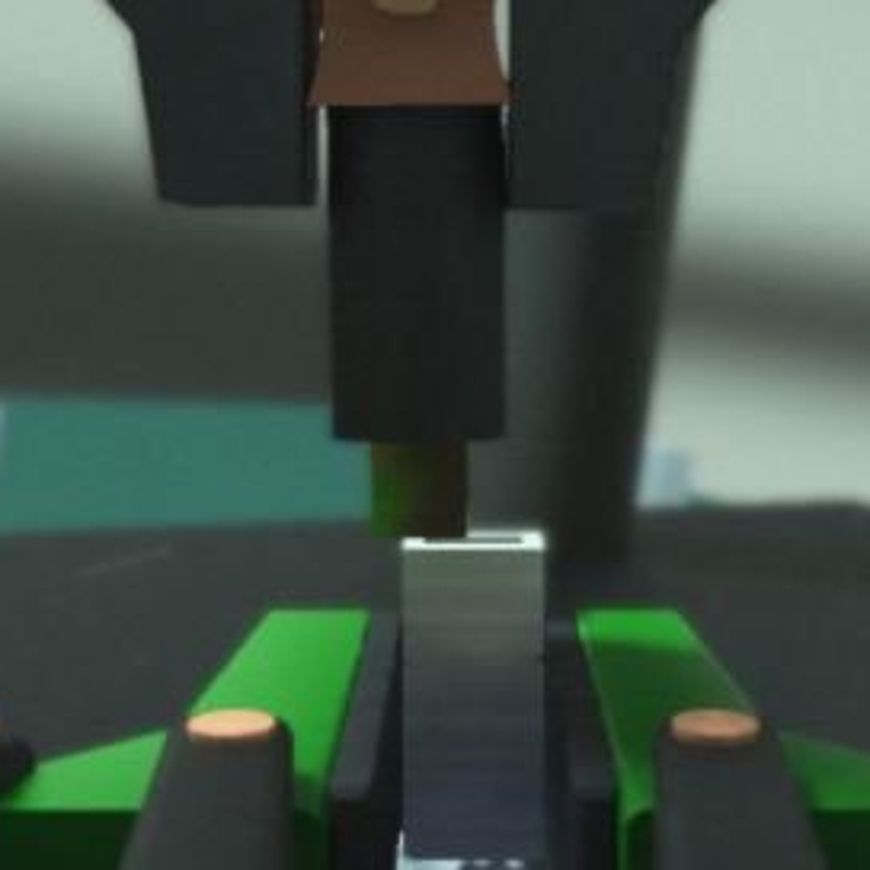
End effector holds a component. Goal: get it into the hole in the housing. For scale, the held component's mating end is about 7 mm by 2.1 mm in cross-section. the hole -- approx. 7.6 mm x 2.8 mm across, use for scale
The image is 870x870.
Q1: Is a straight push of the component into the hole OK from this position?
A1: No. Swing the component's tail end 2° away from the camera, pivoting on its tip. Move the component 4.0 mm right and 6.8 mm away from the camera. Then push it straight in.
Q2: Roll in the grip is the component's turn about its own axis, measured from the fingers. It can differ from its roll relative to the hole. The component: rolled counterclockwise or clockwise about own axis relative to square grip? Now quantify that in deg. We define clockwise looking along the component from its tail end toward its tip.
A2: clockwise, 2°
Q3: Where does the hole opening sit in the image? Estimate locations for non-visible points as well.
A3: (473, 540)
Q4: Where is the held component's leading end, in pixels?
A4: (420, 535)
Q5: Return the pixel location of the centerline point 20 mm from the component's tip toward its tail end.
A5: (416, 262)
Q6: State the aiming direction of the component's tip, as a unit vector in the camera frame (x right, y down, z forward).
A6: [0.01, 1.00, 0.06]
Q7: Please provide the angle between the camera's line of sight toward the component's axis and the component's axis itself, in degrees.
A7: 76°
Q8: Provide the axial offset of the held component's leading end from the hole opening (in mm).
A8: 1.8 mm
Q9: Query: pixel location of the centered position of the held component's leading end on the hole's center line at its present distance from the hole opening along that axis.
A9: (473, 517)
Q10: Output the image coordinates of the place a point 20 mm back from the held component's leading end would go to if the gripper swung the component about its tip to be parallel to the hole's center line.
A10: (420, 261)
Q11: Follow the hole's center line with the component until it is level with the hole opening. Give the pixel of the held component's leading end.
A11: (420, 559)
